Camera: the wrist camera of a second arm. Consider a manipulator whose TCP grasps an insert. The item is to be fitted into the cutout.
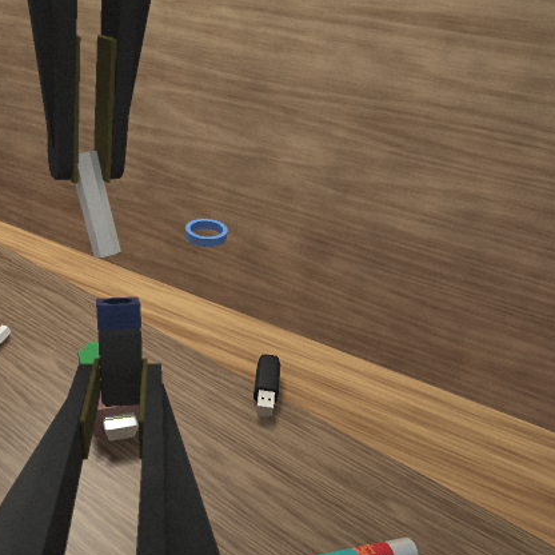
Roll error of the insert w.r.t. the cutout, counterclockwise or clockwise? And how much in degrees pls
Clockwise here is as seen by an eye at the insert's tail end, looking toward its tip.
0.7° clockwise
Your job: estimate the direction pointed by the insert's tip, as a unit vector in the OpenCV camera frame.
[0.22, 0.92, 0.32]
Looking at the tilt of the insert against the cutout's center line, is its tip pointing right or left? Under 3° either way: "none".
Right
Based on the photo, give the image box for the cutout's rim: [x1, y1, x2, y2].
[102, 298, 133, 304]
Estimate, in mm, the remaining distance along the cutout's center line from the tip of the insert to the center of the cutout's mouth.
12 mm
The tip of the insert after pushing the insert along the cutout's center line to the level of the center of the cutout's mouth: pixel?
(109, 295)
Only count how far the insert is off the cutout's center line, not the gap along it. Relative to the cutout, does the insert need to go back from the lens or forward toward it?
Forward toward the lens, 10 mm.
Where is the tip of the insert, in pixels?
(107, 254)
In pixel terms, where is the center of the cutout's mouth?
(117, 301)
